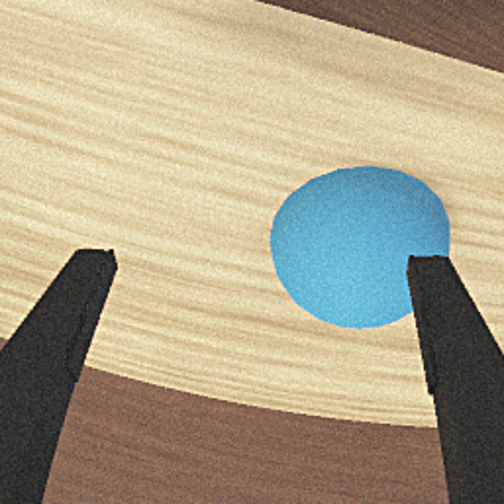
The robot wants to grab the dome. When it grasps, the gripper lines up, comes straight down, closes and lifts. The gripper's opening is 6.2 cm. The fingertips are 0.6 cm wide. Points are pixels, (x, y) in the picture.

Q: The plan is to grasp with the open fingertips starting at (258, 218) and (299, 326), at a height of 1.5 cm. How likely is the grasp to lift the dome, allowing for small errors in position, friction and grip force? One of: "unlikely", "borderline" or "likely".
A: unlikely
